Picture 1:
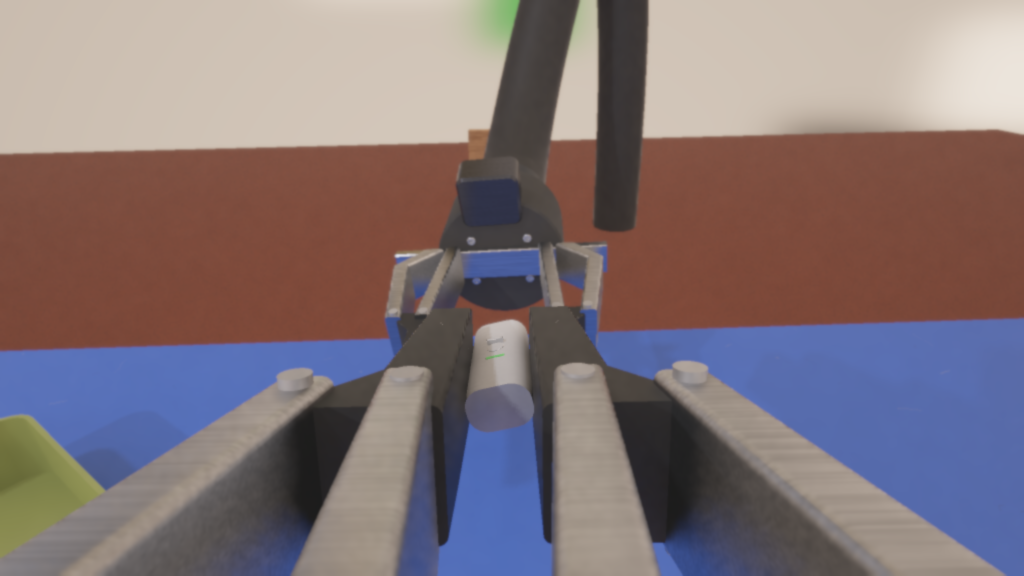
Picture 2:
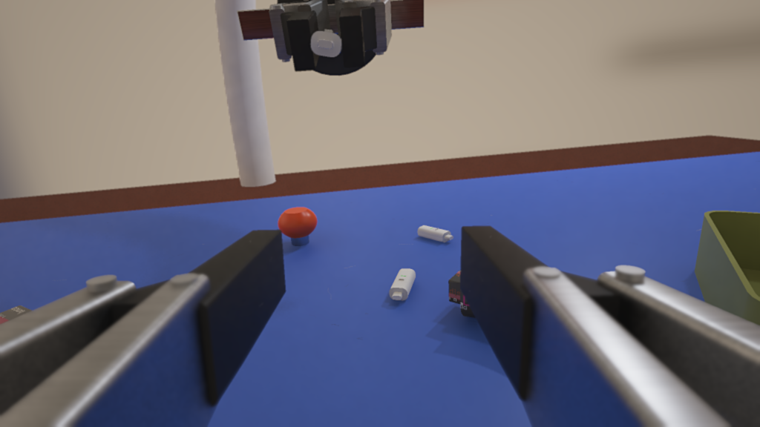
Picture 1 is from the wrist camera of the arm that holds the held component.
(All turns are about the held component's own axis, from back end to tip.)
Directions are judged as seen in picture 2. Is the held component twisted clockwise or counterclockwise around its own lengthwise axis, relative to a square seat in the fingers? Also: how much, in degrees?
Clockwise, 13°

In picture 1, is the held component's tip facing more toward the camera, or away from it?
Away
